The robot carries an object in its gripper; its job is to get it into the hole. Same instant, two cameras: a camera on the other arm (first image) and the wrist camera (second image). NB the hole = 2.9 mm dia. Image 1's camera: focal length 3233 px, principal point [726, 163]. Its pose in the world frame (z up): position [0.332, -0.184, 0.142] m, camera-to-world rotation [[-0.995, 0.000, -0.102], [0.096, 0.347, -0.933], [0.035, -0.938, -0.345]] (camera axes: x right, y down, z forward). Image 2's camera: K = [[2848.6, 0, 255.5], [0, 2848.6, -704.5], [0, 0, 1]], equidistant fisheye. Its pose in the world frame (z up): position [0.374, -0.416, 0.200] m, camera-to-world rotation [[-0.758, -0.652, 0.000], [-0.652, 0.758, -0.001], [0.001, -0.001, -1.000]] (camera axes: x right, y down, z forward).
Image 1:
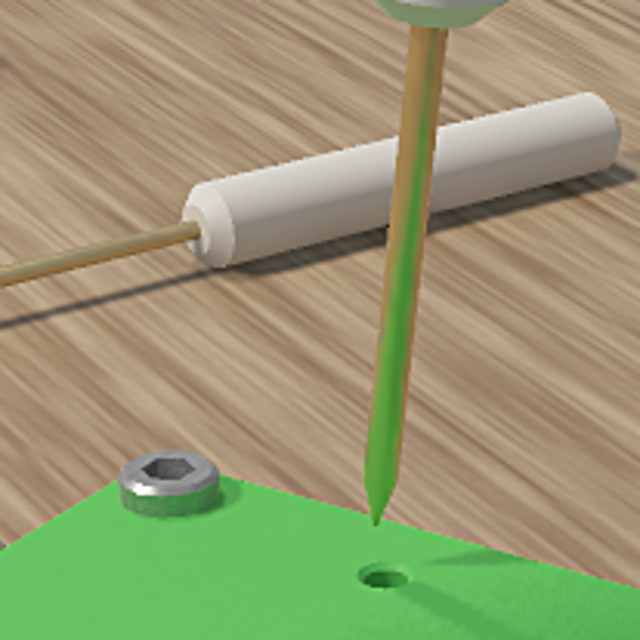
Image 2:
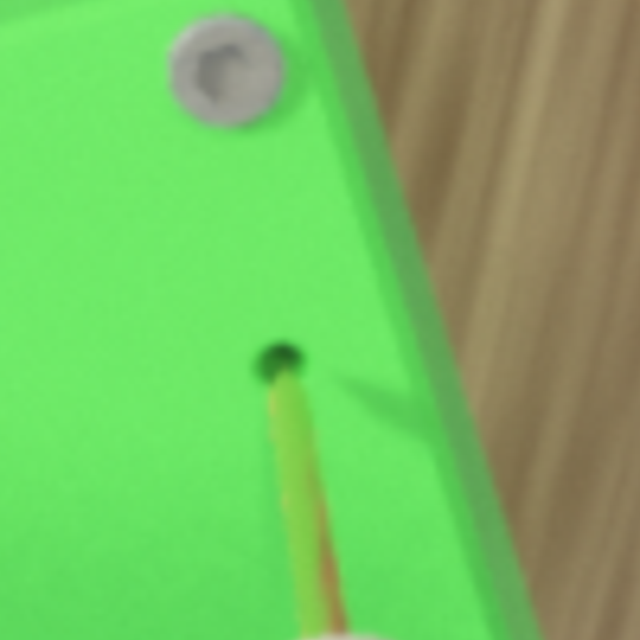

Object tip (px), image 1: [375, 525]
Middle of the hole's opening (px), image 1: [385, 574]
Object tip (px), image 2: [284, 371]
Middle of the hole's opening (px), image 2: [282, 368]
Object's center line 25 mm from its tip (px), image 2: [319, 594]
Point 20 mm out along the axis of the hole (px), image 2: [286, 510]
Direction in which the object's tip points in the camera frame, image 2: [-0.06, -0.08, 0.99]
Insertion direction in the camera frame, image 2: [0.00, 0.00, 1.00]
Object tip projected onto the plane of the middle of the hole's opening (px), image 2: [283, 351]
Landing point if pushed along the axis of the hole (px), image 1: [375, 568]
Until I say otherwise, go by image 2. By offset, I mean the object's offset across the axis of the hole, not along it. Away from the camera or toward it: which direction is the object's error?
Toward the camera.
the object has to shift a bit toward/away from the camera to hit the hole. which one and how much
away, 1.1 mm
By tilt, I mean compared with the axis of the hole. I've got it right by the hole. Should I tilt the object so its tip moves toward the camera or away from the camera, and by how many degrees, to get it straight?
Tip away from the camera, 5°
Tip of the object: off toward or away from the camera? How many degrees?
Toward, 5°
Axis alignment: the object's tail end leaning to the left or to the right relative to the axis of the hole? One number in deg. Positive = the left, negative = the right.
-3
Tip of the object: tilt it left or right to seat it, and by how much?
Right by 3°
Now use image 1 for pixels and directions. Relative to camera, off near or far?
Far
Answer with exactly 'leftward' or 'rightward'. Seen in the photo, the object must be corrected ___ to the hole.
rightward
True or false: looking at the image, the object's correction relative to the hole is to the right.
True
